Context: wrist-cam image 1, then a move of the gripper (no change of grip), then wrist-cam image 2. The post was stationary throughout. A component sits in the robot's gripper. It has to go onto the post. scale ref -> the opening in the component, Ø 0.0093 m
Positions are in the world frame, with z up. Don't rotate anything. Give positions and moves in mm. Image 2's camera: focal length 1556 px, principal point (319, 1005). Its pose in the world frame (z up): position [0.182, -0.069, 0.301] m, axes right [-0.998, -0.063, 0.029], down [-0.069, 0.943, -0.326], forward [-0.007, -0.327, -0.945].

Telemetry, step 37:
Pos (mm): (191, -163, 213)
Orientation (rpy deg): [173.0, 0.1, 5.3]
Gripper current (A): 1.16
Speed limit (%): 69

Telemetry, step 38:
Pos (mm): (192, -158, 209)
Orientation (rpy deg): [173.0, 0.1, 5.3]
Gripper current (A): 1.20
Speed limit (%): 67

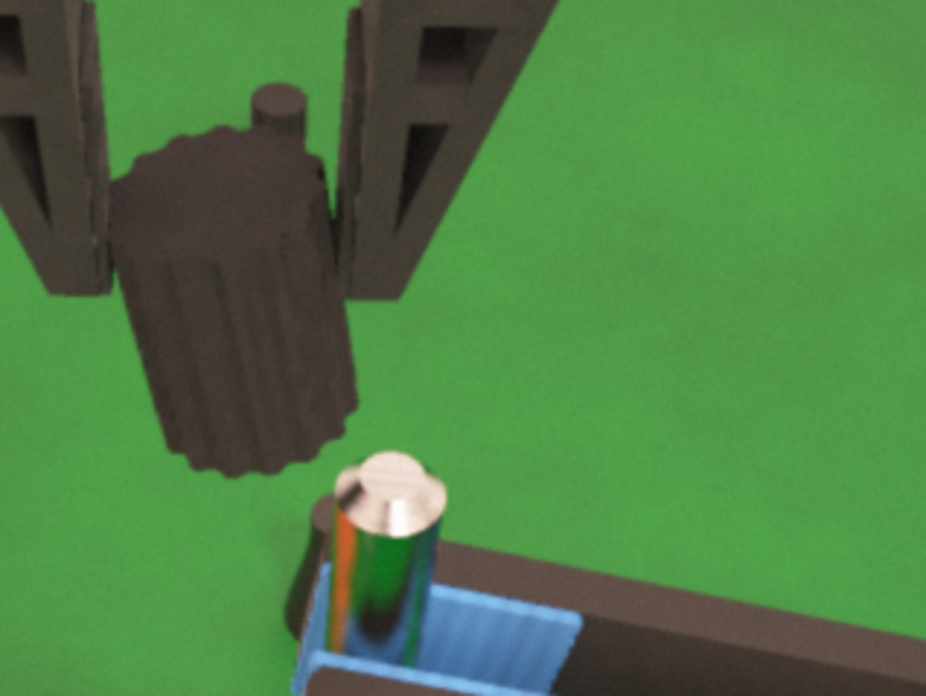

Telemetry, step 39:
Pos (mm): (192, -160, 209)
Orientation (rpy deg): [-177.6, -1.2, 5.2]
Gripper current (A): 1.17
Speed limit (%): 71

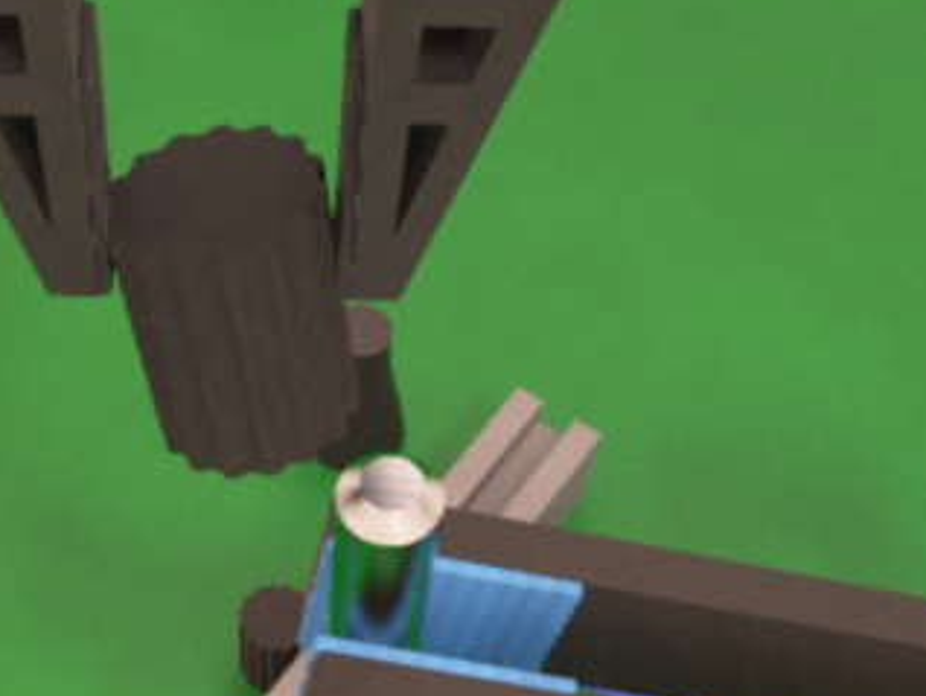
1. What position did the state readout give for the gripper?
(192, -160, 209)
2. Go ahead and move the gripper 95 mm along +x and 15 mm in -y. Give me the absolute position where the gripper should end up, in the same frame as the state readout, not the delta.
(287, -175, 209)
